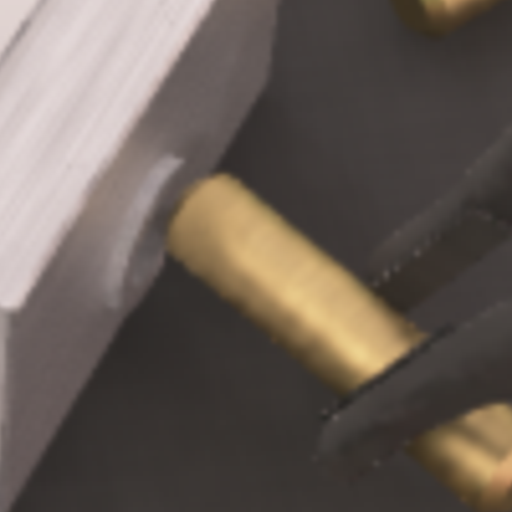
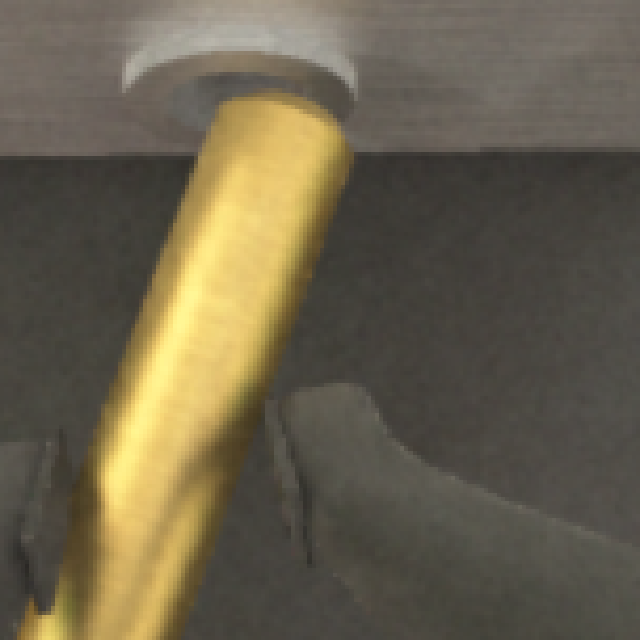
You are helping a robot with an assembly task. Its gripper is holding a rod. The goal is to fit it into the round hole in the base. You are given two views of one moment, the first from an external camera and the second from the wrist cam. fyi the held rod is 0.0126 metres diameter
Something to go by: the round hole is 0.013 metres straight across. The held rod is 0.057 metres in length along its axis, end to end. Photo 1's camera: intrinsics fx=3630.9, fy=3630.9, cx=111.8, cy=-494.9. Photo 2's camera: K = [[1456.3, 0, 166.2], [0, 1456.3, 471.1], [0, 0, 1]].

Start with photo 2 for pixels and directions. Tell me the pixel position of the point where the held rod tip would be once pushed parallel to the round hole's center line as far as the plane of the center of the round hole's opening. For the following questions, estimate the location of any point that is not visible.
[292, 89]

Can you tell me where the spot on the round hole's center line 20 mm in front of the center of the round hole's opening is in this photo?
[235, 321]

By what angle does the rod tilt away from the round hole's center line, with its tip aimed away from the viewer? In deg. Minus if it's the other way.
-1

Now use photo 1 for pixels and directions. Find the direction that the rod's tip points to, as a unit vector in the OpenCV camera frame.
[-0.71, -0.50, 0.50]

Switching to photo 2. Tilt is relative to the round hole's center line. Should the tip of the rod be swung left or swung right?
It should be swung left.

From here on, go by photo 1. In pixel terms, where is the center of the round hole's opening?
[155, 237]

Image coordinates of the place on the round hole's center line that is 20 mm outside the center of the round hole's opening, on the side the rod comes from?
[296, 299]

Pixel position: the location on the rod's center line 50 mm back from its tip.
[483, 450]

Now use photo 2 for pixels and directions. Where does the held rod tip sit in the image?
[292, 115]

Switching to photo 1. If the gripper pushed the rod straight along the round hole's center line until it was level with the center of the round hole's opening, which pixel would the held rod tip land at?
[172, 197]

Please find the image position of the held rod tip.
[189, 205]

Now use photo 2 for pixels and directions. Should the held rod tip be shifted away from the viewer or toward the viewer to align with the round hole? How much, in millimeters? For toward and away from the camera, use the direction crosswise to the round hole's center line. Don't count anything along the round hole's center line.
Away, 2.9 mm

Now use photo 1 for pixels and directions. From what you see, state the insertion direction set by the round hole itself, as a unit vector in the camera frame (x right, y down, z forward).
[-0.89, -0.33, 0.30]

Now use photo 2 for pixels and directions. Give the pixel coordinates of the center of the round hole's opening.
[238, 104]

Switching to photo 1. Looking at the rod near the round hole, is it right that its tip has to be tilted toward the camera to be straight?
Yes

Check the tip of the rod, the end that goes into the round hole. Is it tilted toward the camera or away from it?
Away from it

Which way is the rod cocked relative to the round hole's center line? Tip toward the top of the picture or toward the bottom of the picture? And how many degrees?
Up, 15 degrees
